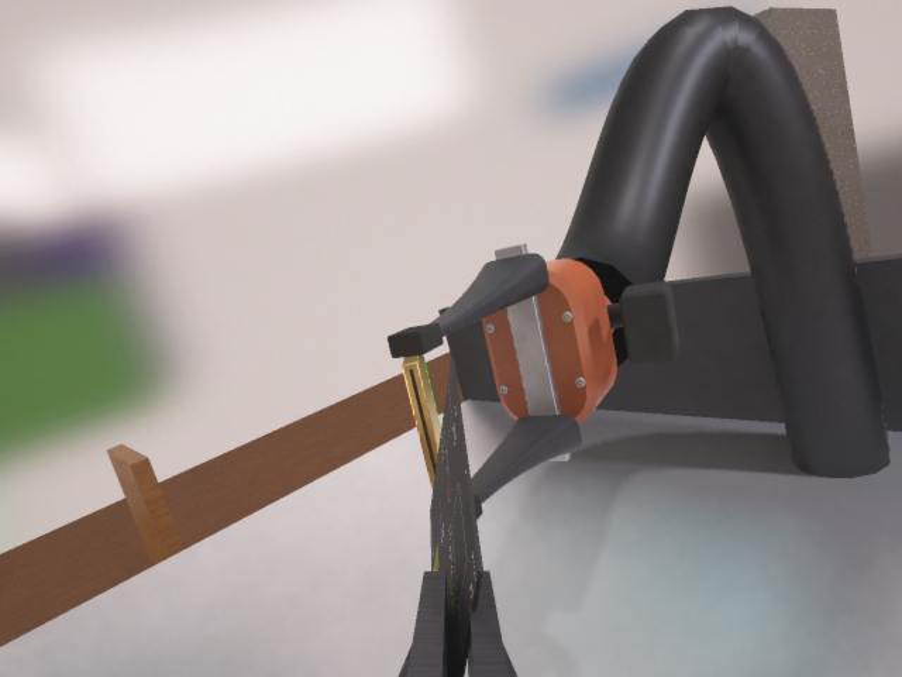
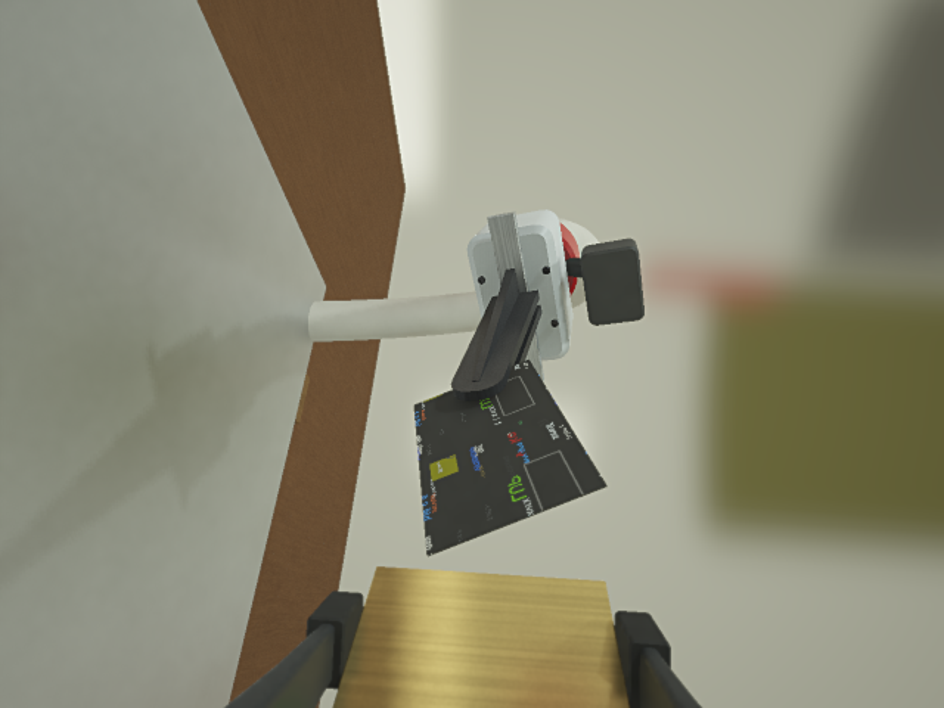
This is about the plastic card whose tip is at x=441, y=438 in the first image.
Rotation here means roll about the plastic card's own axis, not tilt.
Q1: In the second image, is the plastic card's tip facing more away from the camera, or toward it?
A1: Toward
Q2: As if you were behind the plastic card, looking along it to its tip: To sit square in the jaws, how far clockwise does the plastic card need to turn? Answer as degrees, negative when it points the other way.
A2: -8
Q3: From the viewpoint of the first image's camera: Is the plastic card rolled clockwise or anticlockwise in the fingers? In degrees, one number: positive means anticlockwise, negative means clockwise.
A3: -8
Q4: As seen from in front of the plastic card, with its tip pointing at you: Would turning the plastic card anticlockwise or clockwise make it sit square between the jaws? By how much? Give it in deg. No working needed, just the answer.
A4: Clockwise, 8°
